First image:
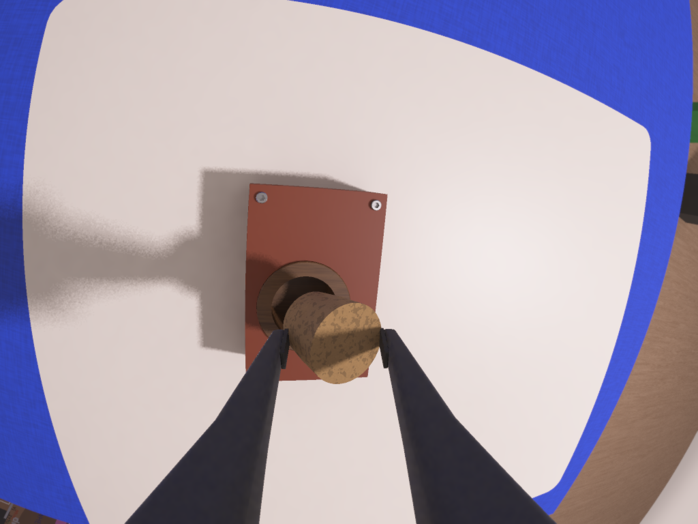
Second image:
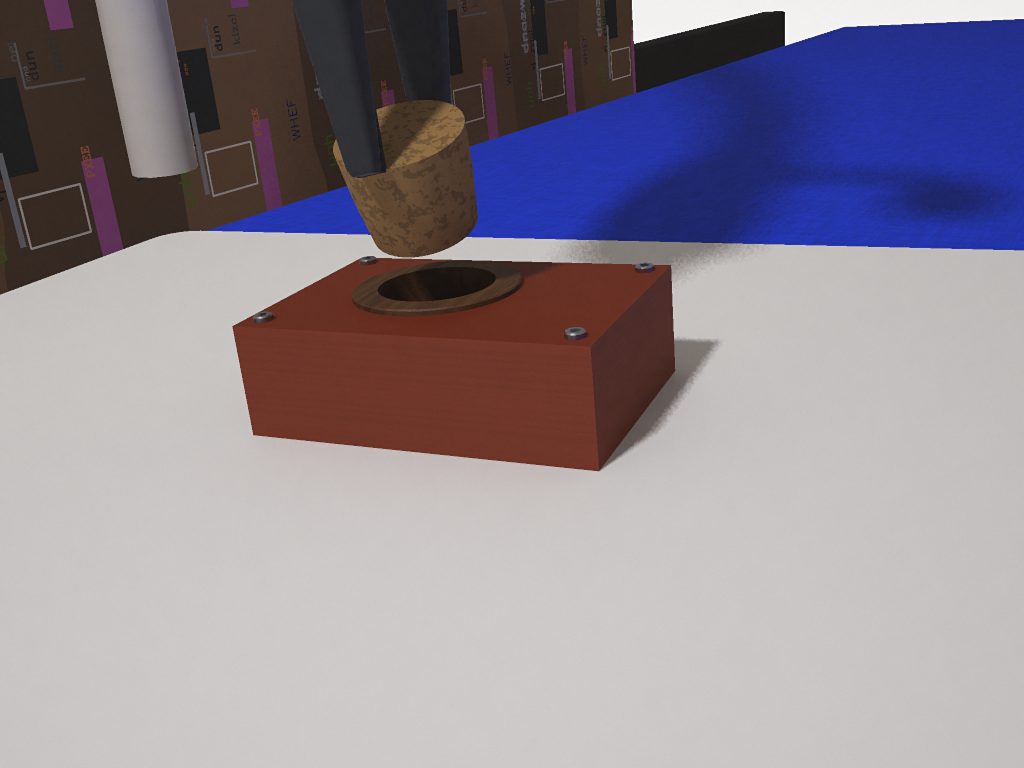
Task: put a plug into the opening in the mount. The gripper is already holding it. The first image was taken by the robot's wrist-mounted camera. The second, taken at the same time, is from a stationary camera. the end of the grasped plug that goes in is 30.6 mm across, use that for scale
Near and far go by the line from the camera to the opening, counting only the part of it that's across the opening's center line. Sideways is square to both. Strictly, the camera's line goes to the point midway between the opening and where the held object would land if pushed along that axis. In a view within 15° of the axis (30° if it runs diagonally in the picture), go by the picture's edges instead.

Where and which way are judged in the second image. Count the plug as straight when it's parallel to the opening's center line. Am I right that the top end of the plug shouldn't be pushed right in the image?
No
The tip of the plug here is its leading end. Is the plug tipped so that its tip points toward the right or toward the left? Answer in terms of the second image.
Its tip points toward the right.
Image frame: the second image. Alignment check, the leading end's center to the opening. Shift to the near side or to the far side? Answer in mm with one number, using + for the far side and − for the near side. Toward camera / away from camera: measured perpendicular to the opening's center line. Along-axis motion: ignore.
0.3
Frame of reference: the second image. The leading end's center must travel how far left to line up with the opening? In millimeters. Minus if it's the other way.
-1.1
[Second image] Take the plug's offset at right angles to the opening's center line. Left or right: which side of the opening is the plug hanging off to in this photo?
left
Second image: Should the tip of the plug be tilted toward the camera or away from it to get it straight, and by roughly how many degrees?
Toward the camera, 19°
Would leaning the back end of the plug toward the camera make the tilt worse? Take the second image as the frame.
Yes
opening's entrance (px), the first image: [304, 308]
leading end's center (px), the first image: [311, 322]
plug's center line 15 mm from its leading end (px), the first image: [331, 334]
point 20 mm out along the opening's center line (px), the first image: [312, 324]
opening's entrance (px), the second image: [436, 283]
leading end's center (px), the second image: [425, 225]
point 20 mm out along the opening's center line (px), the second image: [427, 207]
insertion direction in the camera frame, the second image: [0.09, 0.93, 0.36]
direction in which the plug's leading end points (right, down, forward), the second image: [0.19, 0.74, 0.65]
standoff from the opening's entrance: 15.4 mm
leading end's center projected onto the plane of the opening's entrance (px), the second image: [432, 284]
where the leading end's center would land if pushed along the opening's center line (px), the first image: [306, 310]
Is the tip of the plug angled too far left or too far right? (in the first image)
Too far left
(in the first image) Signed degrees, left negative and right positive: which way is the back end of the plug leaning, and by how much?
+19°
